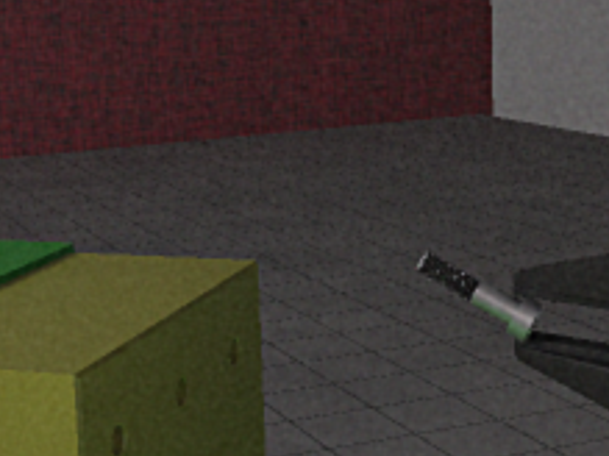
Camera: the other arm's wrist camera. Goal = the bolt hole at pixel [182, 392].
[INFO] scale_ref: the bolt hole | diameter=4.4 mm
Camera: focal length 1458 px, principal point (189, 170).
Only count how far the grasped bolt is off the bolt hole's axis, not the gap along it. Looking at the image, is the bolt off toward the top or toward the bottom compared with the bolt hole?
It's off toward the top of the image.
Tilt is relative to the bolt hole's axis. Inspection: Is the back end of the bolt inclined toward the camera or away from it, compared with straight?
The back end is inclined 8° away from the camera.
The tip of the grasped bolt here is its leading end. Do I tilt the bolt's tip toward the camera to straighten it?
No.
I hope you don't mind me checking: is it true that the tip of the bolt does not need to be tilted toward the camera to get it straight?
Yes
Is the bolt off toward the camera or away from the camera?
toward the camera
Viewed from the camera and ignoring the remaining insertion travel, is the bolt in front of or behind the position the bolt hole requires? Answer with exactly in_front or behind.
in_front
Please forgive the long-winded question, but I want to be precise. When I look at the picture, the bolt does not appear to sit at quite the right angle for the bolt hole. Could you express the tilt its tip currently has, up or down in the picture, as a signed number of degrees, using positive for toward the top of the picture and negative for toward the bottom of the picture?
+27°
